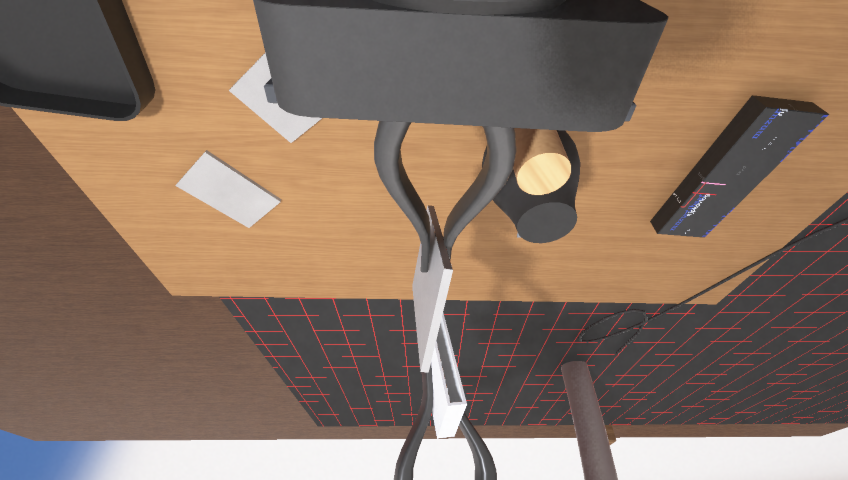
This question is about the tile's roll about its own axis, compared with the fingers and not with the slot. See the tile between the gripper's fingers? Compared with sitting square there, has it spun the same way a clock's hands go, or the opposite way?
It has spun the opposite way to a clock's hands, by 6°.

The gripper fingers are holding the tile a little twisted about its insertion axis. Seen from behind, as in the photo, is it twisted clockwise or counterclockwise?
Counterclockwise

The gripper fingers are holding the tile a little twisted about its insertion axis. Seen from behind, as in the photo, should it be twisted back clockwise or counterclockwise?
Clockwise

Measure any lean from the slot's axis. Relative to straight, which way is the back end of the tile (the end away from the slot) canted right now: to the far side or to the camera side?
Far side

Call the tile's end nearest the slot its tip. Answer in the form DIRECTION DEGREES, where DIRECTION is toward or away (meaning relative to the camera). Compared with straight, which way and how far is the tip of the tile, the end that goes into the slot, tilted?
toward 14

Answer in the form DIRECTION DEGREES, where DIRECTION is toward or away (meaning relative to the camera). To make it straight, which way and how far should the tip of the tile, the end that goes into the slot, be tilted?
away 14

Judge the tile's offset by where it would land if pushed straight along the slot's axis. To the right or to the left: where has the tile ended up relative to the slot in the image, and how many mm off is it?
To the left, 13.2 mm

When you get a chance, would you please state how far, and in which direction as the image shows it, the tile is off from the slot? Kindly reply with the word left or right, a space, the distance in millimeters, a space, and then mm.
left 13.2 mm

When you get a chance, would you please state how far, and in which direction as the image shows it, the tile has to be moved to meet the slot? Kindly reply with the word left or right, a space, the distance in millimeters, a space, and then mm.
right 13.2 mm

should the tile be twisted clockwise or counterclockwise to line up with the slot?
counterclockwise
